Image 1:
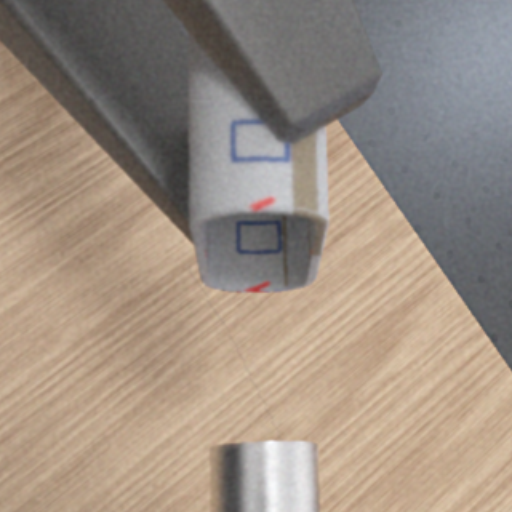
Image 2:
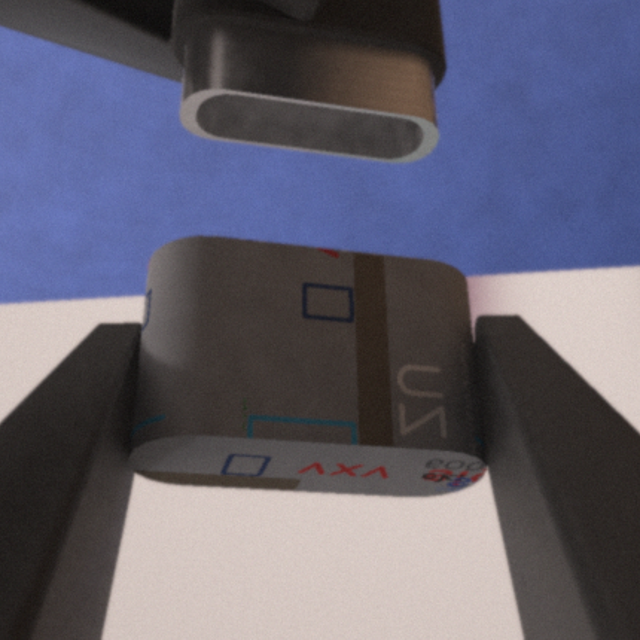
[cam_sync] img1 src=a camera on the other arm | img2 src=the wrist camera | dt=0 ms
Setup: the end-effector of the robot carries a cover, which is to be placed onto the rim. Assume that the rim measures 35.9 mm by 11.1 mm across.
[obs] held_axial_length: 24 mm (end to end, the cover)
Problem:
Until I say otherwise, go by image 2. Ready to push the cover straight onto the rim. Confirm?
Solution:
Yes. It's lined up and straight, so slide it straight on.
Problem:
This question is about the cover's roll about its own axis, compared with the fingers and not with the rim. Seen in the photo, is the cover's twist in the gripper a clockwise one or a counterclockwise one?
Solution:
It's a clockwise twist.
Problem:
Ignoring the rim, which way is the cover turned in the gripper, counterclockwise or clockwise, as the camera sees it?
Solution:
It's turned clockwise in the gripper.
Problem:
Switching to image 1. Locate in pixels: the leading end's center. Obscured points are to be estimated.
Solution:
(259, 257)
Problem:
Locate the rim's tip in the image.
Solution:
(263, 456)
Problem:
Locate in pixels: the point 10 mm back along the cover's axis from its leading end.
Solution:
(257, 176)
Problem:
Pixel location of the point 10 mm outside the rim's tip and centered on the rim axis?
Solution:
(261, 369)
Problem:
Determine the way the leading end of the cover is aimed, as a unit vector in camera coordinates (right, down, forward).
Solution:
[0.03, 0.98, -0.20]
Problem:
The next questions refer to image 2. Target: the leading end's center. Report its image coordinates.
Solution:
(311, 277)
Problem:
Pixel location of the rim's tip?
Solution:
(312, 127)
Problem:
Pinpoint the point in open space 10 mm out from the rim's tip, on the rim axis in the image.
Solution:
(312, 188)
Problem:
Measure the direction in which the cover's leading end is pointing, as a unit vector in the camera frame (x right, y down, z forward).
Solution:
[-0.05, -0.78, 0.62]
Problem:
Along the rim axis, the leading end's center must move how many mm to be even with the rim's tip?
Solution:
23.3 mm
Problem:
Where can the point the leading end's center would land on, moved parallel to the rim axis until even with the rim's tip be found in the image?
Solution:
(310, 127)
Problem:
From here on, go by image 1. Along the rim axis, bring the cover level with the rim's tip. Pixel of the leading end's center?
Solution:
(263, 455)
